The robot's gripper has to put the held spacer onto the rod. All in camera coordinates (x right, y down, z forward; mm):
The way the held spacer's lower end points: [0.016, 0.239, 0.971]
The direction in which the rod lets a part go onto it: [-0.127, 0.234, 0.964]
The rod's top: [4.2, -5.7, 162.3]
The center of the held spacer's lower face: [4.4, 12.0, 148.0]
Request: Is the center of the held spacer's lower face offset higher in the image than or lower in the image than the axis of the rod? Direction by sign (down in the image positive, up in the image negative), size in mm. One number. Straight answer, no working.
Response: 21
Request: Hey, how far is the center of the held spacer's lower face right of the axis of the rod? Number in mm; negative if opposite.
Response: -1
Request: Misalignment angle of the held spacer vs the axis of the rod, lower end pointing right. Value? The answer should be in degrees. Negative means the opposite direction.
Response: 8
